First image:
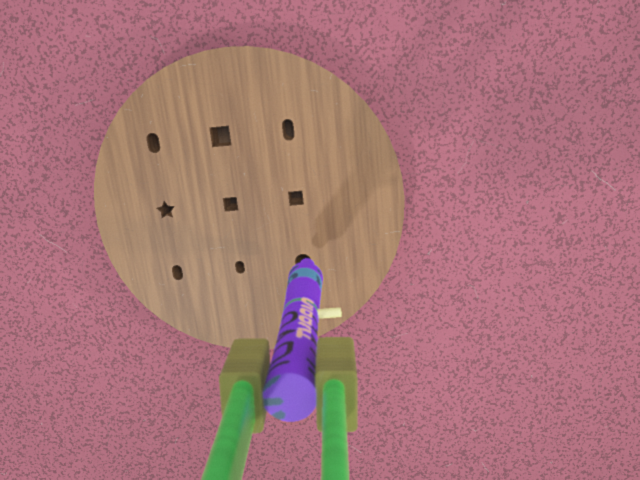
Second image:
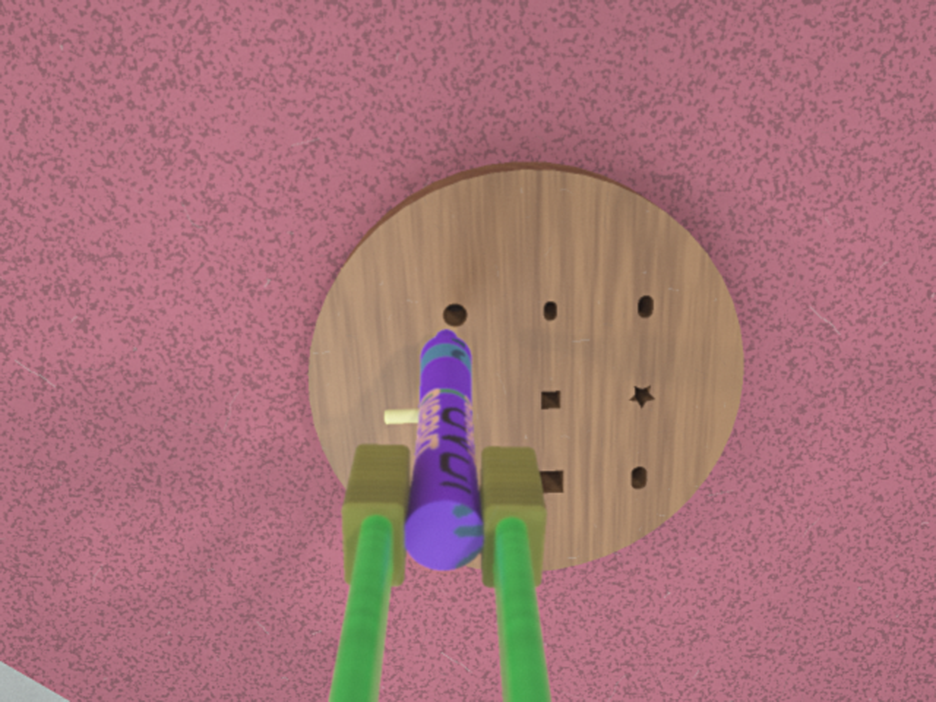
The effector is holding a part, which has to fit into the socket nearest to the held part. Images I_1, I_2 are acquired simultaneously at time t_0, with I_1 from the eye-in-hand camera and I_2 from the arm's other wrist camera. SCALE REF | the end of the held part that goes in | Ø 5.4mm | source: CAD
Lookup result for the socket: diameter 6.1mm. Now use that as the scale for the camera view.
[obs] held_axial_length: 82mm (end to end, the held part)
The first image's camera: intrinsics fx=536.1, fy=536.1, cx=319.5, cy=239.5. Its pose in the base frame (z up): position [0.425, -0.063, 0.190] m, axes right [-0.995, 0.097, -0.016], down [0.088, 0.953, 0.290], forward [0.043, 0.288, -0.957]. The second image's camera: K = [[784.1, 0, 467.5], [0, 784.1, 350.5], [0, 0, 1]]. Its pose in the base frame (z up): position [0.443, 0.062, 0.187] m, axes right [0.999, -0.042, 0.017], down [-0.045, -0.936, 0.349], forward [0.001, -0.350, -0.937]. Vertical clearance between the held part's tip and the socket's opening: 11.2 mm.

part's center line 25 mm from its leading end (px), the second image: (445, 380)
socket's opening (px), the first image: (303, 261)
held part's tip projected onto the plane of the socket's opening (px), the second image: (446, 324)
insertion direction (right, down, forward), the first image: [0.02, -0.29, 0.96]
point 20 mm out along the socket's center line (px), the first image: (300, 281)
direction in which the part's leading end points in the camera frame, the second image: [-0.02, -0.35, 0.94]
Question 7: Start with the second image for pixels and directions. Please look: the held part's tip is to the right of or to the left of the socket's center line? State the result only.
left
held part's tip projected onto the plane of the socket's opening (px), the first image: (308, 255)
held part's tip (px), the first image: (307, 265)
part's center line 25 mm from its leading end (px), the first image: (303, 292)
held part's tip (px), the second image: (446, 339)
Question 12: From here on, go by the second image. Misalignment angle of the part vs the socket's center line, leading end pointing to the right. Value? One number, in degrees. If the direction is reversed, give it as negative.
0
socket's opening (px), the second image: (455, 315)
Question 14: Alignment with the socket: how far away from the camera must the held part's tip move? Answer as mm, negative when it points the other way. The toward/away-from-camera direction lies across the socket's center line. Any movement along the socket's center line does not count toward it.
-2
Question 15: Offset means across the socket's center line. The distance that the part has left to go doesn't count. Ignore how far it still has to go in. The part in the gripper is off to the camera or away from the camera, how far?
Away from the camera, 2 mm.
